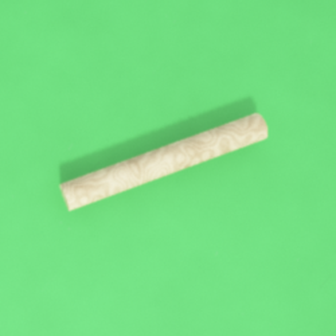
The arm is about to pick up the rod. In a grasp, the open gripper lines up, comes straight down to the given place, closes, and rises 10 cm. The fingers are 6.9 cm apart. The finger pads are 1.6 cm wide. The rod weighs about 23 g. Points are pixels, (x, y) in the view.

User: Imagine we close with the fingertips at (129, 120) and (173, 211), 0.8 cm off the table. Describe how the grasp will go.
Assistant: It's held firmly, and lifts cleanly.
